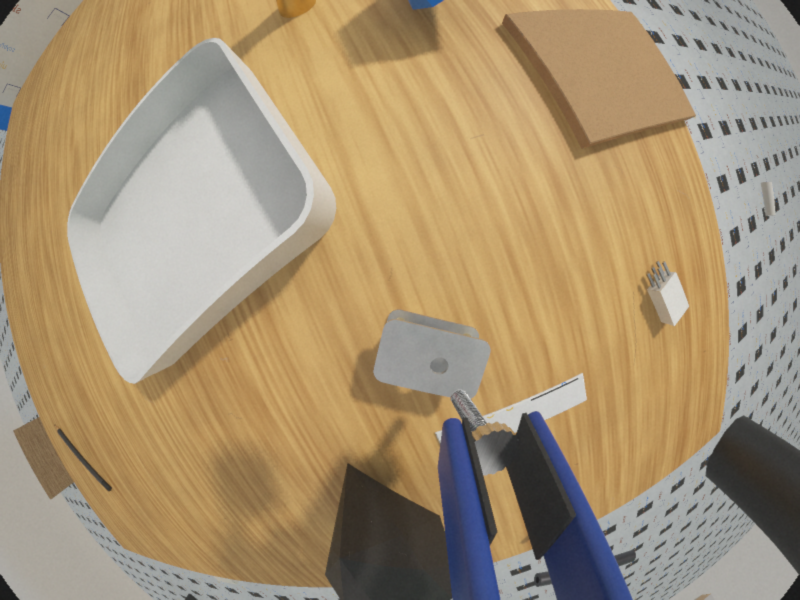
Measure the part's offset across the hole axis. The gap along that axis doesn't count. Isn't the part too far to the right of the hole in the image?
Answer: Yes
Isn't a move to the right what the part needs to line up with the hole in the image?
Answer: No
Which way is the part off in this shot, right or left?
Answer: It's off to the right.
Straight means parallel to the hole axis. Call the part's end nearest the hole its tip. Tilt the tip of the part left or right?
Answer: Right
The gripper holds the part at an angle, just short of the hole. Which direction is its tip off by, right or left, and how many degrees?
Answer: Left, 7 degrees
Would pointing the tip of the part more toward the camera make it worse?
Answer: Yes
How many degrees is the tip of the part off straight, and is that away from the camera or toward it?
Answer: 2°, toward the camera
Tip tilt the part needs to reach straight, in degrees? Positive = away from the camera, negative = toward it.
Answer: +2°
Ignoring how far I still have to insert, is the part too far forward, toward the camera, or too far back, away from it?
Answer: It's too far back.
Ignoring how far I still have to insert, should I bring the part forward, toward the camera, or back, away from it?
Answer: I should bring it forward.
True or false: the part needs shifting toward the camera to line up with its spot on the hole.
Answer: True
